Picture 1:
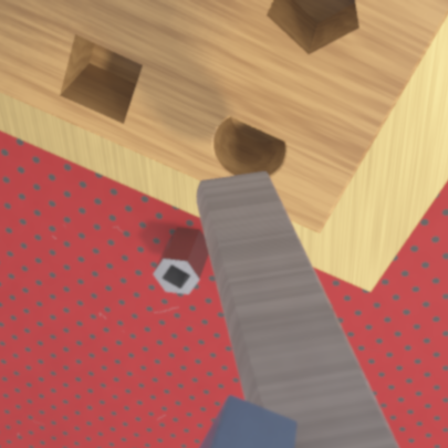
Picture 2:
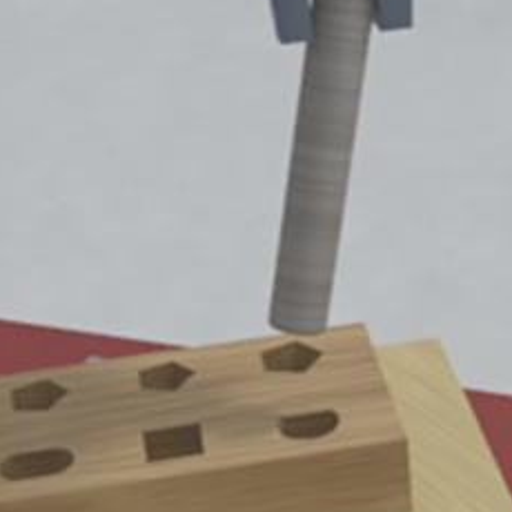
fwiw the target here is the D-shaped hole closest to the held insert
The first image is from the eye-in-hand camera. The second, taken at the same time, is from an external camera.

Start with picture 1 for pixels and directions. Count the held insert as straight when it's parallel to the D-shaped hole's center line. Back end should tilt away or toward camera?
away
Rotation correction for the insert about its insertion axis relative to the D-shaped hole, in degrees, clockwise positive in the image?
+27
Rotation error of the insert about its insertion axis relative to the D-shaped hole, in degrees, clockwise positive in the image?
-27
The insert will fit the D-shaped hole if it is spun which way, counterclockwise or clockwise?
clockwise
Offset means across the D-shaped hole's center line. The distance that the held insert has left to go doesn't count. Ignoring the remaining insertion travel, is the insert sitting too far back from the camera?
No.
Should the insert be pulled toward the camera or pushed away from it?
pushed
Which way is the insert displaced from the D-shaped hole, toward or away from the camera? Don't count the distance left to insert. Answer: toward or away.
toward
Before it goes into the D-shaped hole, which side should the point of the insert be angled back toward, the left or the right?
It should be angled back toward the right.
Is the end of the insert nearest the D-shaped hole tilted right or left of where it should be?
left
